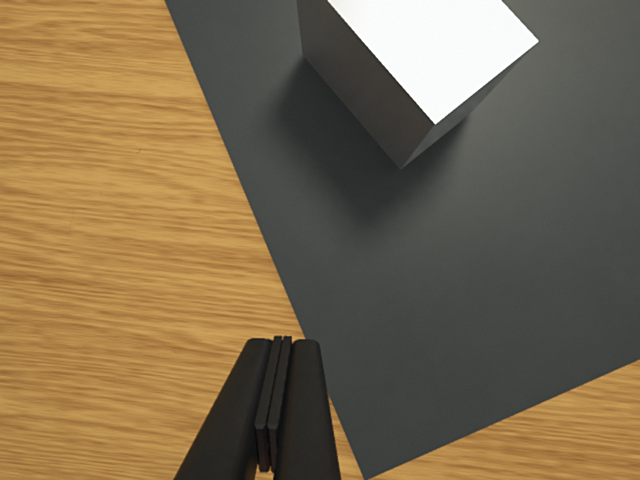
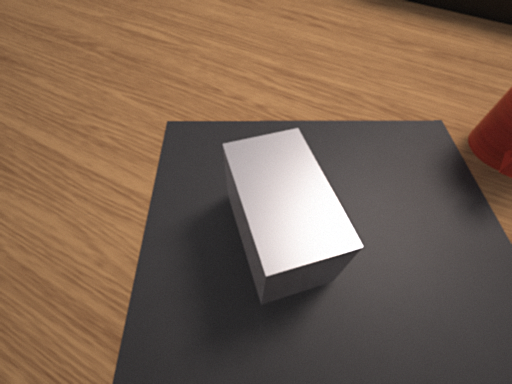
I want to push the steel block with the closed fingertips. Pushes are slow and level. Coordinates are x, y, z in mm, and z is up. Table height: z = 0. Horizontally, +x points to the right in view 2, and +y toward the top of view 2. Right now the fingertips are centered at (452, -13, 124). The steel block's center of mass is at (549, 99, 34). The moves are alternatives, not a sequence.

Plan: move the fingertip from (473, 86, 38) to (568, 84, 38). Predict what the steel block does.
It slides, and turns counterclockwise by about 40° (seen from above).

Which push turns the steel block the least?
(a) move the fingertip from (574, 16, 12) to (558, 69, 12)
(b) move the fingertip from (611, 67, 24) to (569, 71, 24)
(a)

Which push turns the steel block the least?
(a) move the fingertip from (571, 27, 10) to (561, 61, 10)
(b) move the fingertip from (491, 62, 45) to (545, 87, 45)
(a)

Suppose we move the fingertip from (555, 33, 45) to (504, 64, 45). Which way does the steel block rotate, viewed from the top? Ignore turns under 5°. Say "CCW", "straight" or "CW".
CW

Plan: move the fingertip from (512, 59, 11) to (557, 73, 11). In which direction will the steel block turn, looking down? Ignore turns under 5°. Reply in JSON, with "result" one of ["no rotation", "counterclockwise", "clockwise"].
{"result": "counterclockwise"}
